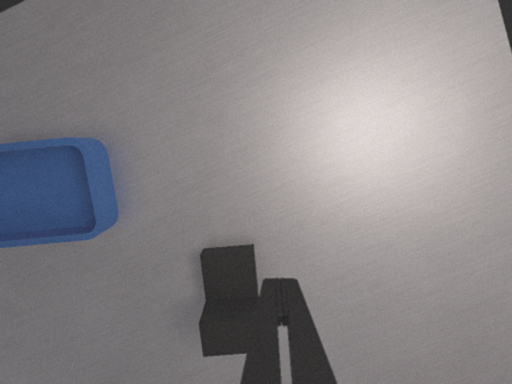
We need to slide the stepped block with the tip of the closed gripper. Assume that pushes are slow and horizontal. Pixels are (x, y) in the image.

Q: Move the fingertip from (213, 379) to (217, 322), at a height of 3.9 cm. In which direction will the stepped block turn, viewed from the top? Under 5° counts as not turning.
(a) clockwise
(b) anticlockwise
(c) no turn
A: a
